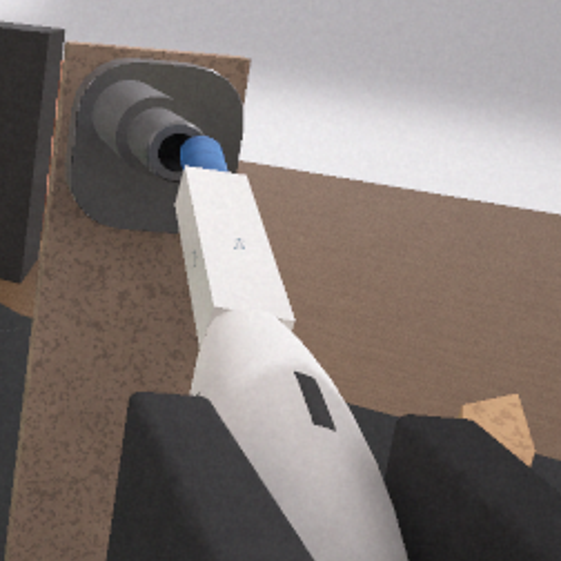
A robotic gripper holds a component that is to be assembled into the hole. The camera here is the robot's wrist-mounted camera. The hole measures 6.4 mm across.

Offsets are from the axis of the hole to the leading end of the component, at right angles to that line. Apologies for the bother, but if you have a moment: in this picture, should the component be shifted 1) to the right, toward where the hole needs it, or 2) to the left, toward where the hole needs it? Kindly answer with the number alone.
2
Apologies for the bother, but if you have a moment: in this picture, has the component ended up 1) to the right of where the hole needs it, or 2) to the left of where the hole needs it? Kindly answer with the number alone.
1
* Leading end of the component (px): [200, 152]
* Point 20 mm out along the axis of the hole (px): [230, 191]
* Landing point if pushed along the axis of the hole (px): [190, 145]
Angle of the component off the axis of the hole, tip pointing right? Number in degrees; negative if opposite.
12
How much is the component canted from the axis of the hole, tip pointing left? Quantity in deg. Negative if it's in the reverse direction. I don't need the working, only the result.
-12
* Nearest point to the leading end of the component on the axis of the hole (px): [187, 159]
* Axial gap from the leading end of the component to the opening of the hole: 4.1 mm
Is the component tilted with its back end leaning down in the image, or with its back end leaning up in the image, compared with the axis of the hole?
Down
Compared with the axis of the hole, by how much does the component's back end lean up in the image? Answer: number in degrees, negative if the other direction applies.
-17
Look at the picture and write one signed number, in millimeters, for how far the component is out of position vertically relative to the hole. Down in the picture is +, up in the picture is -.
-1.2 mm
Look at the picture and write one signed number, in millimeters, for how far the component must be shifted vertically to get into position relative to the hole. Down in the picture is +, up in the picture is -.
+1.2 mm
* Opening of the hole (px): [178, 152]
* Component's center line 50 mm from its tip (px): [271, 436]
